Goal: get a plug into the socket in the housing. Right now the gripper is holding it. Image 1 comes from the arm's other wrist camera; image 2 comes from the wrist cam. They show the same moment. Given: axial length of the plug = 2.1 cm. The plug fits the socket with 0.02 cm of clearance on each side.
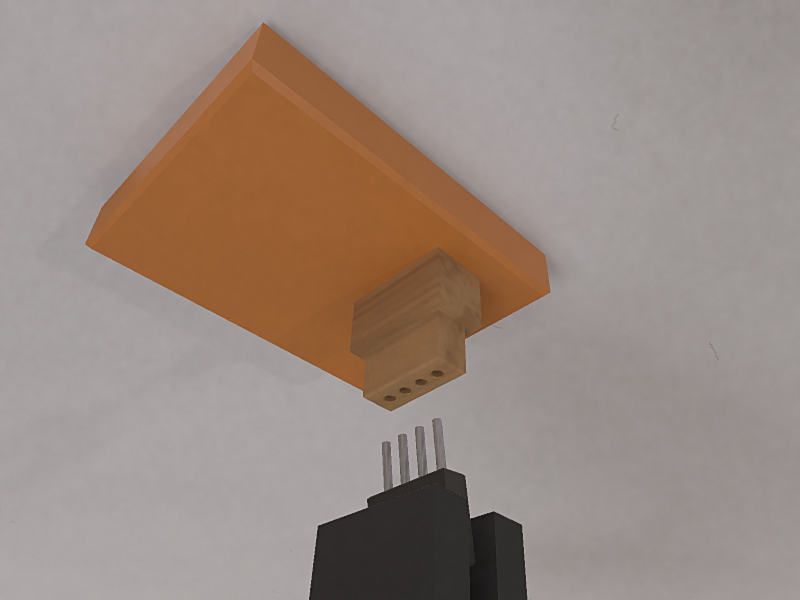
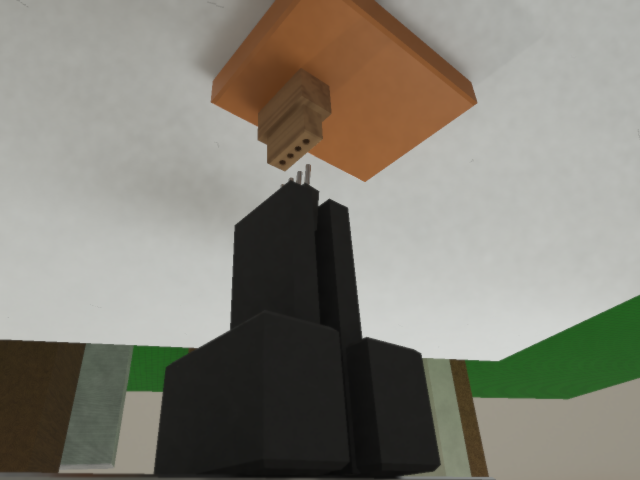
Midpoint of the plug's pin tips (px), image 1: (410, 431)
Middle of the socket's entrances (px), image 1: (413, 387)
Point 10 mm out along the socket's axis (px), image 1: (411, 445)
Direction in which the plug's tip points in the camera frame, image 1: [-0.07, -0.82, 0.57]
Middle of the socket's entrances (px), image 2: (294, 152)
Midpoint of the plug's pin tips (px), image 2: (295, 175)
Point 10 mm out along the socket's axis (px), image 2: (294, 182)
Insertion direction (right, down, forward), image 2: [-0.05, -0.86, 0.51]
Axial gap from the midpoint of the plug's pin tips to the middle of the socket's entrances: 7.9 mm
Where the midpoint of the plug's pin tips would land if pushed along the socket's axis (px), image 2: (294, 152)
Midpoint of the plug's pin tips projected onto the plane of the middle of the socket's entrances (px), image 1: (411, 387)
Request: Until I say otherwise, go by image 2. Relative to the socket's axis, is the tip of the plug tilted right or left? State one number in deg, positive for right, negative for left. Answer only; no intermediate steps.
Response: 6
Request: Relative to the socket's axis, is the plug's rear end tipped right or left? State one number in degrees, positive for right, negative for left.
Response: -6
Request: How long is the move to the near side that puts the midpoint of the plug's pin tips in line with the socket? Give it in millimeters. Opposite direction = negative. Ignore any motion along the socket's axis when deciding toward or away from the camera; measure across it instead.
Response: 0.1
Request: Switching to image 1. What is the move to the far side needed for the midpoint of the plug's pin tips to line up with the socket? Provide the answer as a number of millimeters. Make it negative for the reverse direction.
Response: 0.1
